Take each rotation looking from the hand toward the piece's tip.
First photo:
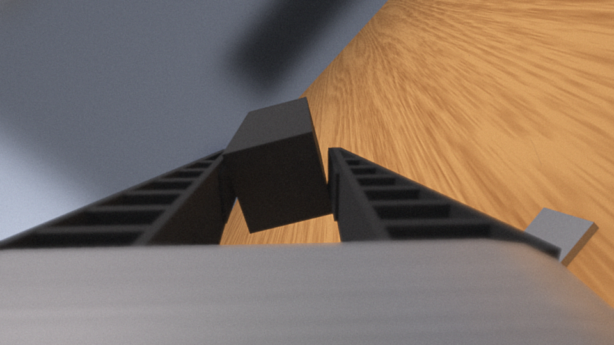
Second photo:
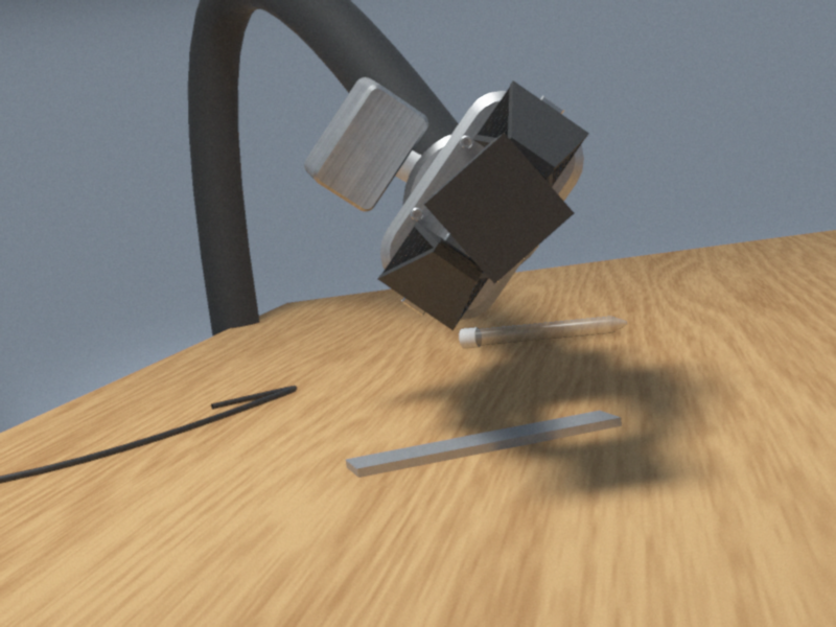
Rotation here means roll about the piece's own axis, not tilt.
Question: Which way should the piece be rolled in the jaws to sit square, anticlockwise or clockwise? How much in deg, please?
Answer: 14° clockwise
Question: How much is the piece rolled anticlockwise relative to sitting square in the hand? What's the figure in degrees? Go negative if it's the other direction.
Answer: 14
